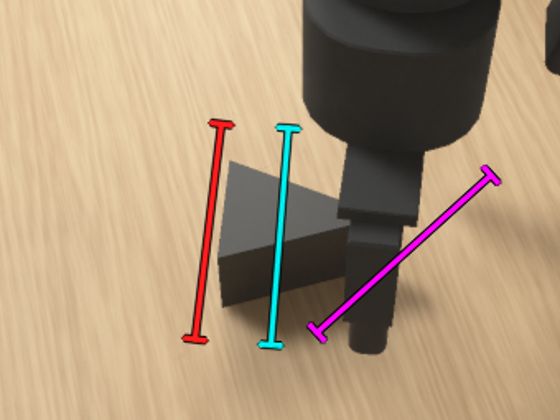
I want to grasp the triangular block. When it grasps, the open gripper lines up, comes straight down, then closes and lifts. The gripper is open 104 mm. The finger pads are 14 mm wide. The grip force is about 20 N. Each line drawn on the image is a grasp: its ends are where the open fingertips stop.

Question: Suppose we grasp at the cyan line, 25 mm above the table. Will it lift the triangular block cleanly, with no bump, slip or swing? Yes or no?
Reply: Yes
